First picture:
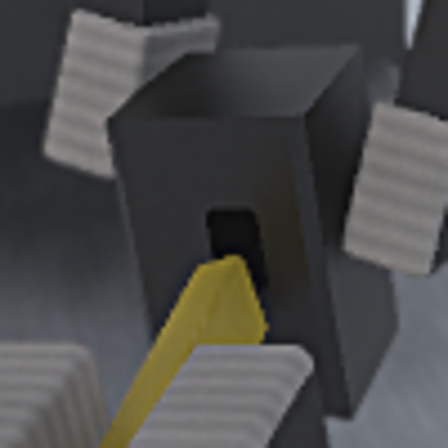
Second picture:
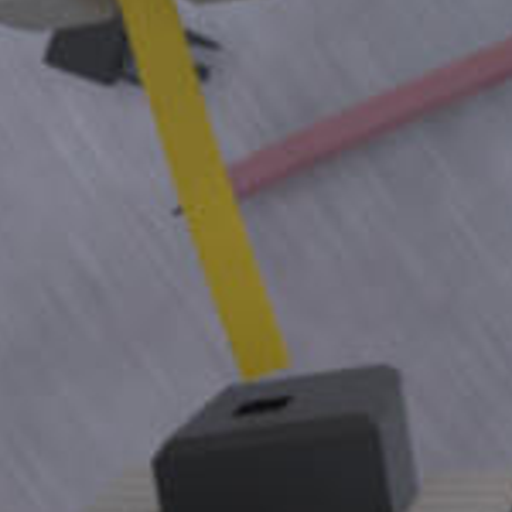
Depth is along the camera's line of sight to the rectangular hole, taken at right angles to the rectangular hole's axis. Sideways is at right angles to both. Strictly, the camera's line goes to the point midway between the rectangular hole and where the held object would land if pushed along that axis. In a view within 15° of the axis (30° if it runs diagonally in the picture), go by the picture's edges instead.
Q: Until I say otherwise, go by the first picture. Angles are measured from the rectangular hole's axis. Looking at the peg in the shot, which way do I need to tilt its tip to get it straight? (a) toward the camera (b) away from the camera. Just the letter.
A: a

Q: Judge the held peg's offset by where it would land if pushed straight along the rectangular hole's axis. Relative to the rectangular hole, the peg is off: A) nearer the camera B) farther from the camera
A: B

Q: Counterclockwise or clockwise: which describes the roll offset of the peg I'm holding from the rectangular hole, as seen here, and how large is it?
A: Counterclockwise, 11.5°.

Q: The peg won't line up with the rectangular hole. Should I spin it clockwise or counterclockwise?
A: Spin it 11.5° clockwise.

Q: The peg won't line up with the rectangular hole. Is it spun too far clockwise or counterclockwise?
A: It's spun 11.5° too far counterclockwise.

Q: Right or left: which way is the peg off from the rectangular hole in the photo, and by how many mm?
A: Right, 2.5 mm
